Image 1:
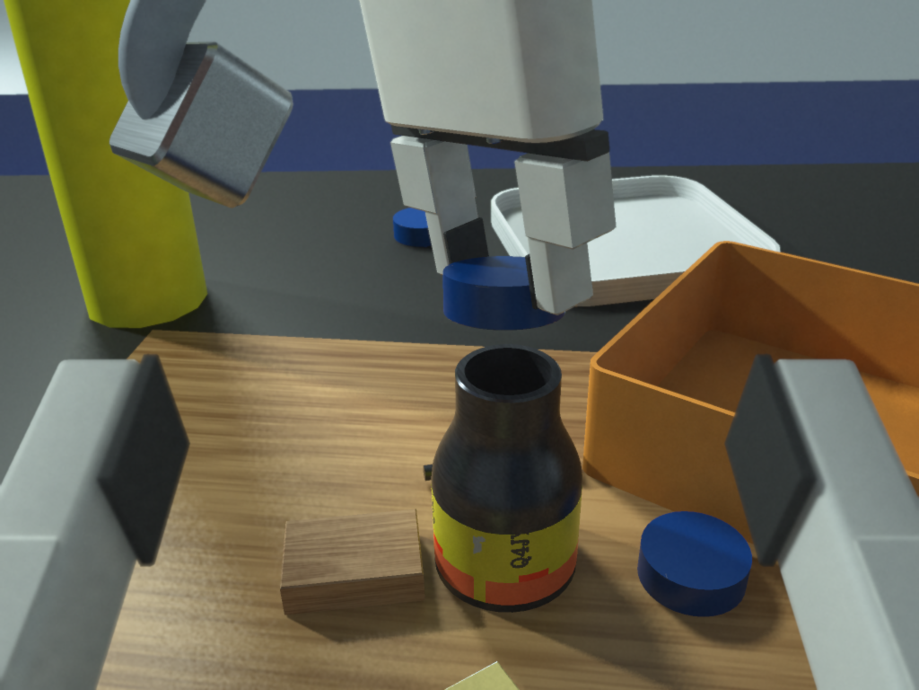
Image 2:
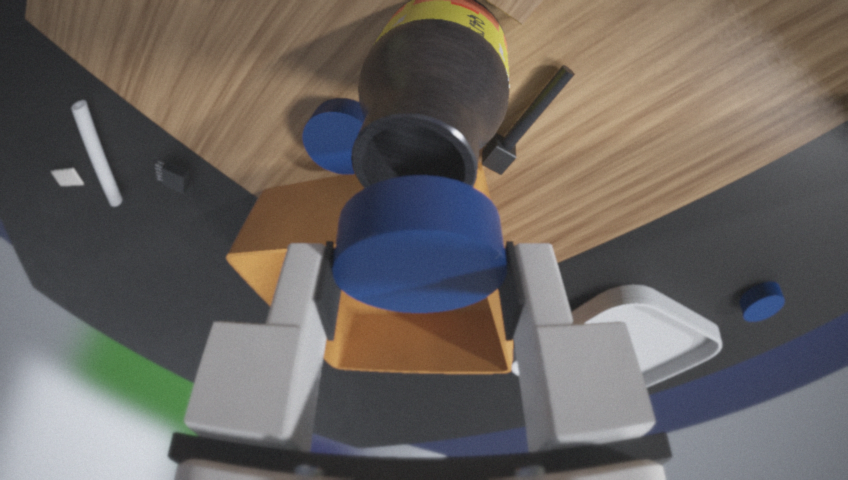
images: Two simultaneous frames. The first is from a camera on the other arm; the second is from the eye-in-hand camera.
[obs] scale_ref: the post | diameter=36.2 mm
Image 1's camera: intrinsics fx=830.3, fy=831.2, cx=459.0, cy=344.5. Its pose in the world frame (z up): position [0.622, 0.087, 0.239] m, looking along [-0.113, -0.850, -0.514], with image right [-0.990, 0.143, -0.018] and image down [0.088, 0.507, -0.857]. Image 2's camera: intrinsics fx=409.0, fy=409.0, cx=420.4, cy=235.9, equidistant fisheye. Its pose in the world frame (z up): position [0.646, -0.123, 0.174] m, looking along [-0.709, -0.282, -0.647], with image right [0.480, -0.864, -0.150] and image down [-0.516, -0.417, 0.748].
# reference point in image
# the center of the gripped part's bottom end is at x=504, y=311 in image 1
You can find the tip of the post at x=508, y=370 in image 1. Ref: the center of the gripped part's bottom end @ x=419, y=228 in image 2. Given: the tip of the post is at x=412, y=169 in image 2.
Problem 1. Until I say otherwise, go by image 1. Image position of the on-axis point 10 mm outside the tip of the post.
x=508, y=345

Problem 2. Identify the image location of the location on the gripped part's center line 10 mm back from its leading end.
x=504, y=282

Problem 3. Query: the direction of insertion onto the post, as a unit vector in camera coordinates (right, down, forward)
[0.02, 0.86, 0.51]

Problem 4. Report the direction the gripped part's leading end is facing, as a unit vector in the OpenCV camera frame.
[0.01, 0.94, 0.33]

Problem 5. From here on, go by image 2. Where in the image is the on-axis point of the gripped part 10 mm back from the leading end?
x=419, y=263

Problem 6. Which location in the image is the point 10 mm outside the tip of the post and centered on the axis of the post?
x=406, y=193

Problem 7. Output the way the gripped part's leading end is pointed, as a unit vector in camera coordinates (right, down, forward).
[-0.01, -0.83, 0.55]

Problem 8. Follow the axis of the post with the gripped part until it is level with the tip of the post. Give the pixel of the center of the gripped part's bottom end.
x=430, y=177

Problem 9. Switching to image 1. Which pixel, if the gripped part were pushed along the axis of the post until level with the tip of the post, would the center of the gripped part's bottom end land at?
x=503, y=362

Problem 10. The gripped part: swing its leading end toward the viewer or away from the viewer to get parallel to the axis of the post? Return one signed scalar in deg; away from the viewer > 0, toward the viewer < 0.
+12

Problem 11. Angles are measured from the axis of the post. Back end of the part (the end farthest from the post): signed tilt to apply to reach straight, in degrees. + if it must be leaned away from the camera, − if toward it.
-12°

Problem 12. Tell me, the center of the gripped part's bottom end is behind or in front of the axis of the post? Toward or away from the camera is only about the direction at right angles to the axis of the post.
Behind

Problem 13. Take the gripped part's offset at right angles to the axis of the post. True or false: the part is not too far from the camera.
False

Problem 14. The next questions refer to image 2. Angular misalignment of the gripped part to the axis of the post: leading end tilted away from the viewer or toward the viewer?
Toward

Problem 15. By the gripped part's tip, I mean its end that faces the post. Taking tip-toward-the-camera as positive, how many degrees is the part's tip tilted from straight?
6 degrees
